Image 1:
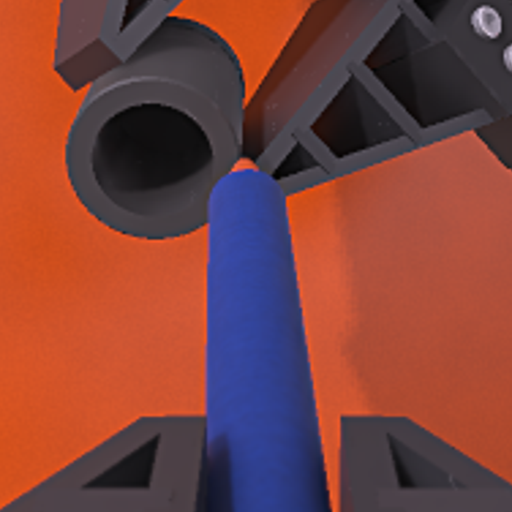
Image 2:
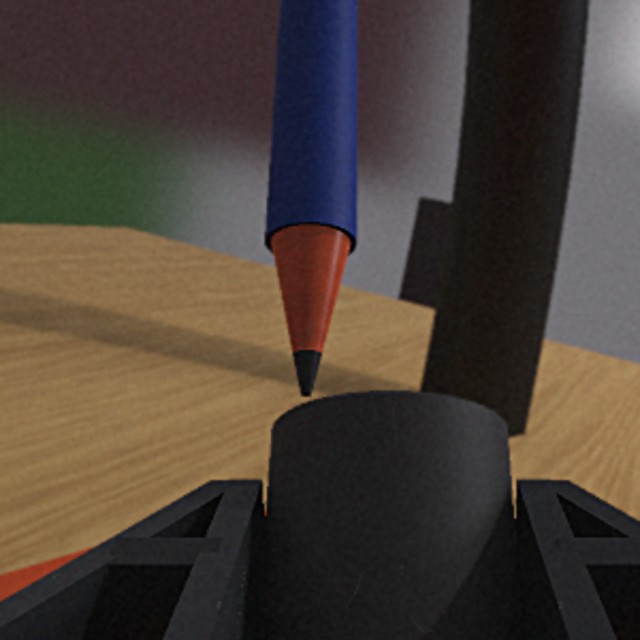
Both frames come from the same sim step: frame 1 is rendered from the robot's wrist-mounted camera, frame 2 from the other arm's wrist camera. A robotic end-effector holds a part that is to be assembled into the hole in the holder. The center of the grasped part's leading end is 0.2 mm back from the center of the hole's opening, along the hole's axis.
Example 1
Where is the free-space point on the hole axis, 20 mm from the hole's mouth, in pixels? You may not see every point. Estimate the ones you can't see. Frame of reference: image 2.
(389, 250)

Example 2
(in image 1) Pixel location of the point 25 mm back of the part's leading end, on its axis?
(249, 241)

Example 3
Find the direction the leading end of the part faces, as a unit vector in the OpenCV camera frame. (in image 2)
[0.02, 0.86, -0.50]

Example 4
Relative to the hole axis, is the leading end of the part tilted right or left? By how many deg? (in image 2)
1° right

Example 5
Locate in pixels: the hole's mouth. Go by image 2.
(389, 429)

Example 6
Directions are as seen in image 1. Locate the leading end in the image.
(244, 158)

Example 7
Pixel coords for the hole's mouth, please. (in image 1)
(152, 161)

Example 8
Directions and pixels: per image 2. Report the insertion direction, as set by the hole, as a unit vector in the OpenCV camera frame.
[0.00, 0.84, -0.54]

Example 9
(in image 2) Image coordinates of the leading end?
(305, 395)

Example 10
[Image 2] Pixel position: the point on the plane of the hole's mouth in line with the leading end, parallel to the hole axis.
(305, 397)

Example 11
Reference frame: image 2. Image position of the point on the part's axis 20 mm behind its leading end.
(312, 200)

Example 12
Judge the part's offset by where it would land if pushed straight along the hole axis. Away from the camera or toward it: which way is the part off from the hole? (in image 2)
toward

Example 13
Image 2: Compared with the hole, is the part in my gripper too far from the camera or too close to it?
It's too close to the camera.

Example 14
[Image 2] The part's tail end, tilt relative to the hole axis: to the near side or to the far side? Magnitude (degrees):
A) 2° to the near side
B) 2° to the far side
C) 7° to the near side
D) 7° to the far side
A

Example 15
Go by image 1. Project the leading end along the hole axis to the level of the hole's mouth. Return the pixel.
(244, 157)

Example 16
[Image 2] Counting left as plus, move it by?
-7.9 mm

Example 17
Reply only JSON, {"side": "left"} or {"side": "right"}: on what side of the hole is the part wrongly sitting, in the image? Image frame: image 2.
{"side": "left"}
